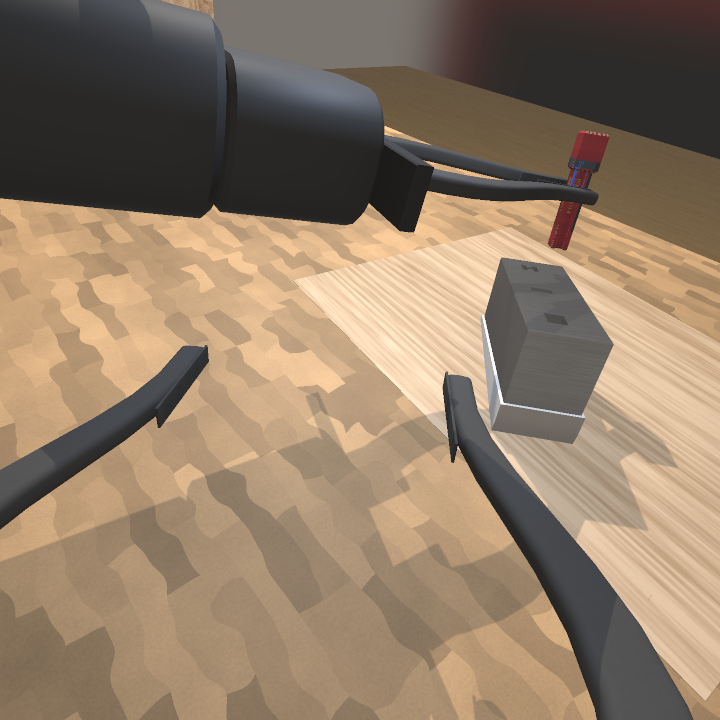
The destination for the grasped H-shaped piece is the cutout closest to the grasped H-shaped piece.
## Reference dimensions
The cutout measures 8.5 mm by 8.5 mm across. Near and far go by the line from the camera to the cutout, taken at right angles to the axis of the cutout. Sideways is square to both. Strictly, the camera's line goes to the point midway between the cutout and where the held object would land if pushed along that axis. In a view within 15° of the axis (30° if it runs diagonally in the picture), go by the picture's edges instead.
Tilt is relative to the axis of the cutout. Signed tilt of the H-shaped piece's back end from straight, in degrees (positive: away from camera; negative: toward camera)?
+5°
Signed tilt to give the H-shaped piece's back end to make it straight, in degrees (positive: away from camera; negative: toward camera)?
-5°
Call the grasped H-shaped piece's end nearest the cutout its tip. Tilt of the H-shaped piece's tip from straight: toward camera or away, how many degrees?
Toward, 5°
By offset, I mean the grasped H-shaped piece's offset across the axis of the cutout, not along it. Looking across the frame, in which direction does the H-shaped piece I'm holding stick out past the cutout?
To the right.
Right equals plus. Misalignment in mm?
9.7 mm
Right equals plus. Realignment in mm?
-9.7 mm
